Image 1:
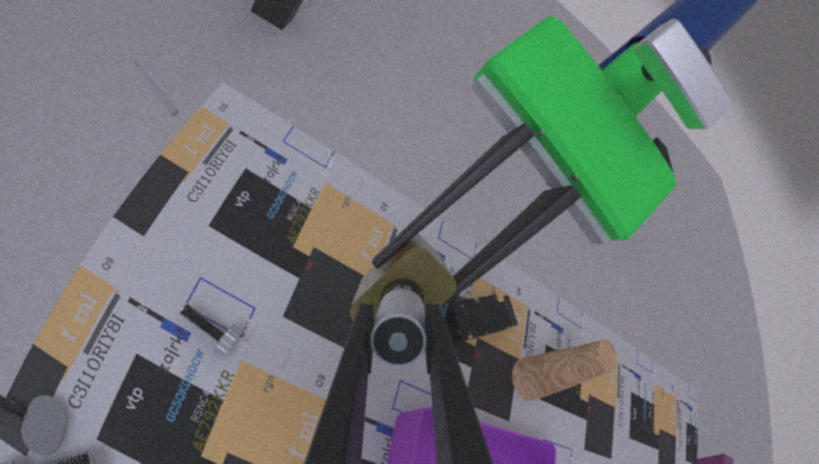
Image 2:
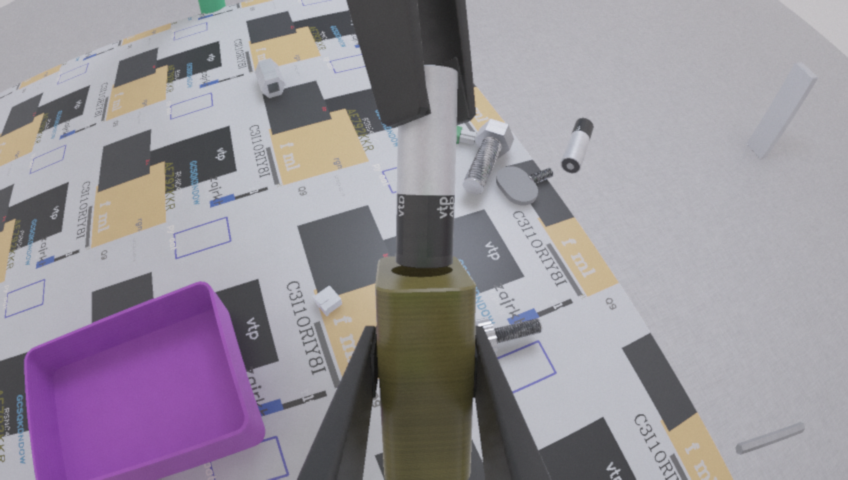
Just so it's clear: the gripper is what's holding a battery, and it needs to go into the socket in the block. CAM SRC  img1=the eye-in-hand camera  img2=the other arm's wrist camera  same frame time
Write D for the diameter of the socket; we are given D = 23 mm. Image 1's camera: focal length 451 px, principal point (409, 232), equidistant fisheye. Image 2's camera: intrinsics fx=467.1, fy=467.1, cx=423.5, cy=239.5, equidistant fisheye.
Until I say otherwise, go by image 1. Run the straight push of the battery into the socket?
No. Shift the battery 1.4 mm toward the bottom of the picture. Then guide it straight in.
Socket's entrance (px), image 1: (402, 299)
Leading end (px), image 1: (403, 298)
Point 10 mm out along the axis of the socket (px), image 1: (402, 304)
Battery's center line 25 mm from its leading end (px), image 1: (401, 310)
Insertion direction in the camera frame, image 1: [-0.02, -0.10, 0.99]
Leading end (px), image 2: (424, 262)
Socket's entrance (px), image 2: (422, 269)
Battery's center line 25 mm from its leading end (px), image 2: (425, 194)
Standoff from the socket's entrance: 2.9 mm
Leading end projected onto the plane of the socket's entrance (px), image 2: (424, 270)
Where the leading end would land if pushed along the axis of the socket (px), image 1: (403, 296)
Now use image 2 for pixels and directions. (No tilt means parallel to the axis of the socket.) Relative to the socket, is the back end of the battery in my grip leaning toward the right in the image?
Yes
